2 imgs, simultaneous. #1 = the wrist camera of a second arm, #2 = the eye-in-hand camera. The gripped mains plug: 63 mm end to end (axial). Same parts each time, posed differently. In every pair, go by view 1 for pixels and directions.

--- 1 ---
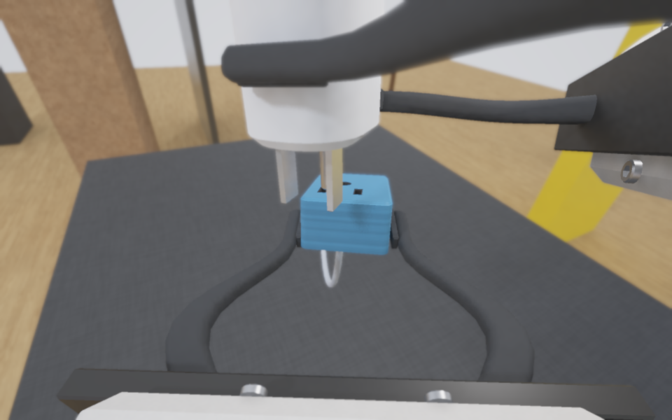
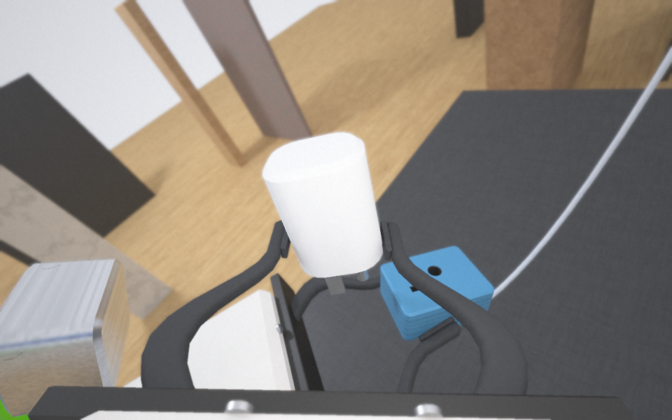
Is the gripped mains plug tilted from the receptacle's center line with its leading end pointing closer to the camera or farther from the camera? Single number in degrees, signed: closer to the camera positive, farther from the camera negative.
-7
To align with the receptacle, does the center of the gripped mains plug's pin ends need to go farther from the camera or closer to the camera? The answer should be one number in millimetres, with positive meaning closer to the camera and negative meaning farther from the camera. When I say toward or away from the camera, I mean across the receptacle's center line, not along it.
-33.4
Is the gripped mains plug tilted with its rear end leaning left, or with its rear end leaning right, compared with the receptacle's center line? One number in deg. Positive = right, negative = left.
-2
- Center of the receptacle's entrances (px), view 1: (341, 187)
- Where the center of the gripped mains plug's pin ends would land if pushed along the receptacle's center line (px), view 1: (320, 217)

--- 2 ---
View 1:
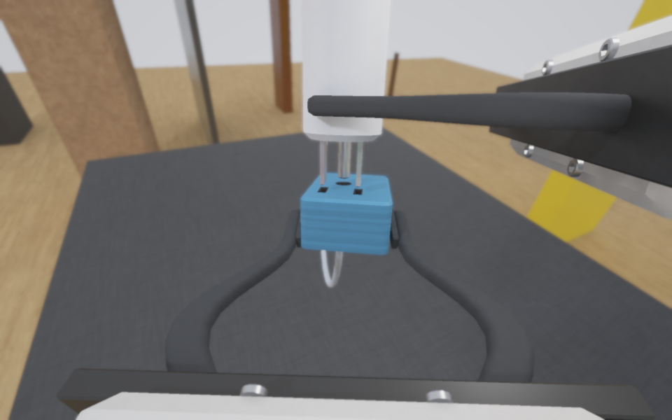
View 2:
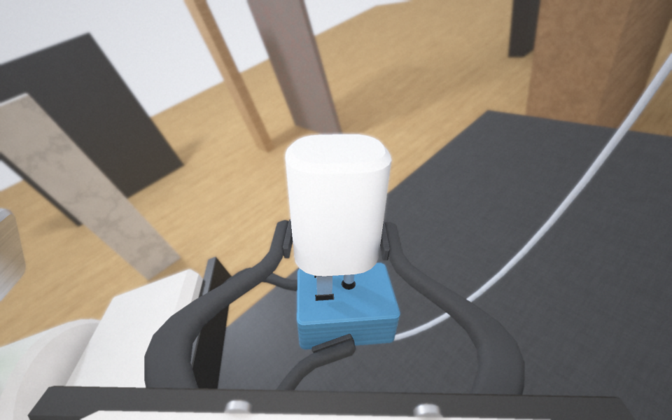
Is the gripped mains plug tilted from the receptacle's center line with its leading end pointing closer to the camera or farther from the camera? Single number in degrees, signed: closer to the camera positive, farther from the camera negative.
0
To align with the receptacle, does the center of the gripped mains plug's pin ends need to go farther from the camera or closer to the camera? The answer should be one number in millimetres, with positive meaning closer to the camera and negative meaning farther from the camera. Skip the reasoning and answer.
0.0
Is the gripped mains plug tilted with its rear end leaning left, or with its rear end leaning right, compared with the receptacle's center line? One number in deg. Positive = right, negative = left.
0
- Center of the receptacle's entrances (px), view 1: (341, 187)
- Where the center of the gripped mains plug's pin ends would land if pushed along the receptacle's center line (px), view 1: (341, 187)
